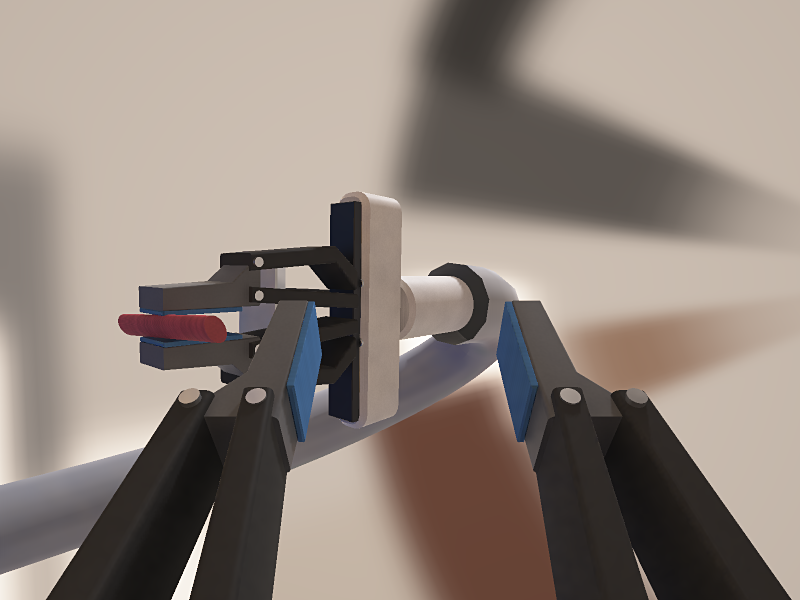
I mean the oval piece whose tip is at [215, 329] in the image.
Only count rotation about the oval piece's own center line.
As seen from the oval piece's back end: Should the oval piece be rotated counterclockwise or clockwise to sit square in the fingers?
counterclockwise
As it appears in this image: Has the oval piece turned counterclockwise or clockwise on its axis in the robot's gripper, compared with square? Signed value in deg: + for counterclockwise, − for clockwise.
31.8
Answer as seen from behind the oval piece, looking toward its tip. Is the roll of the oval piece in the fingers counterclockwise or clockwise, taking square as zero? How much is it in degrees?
clockwise, 31.8 deg
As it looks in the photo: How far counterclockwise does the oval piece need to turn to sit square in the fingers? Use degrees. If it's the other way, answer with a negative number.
-31.8
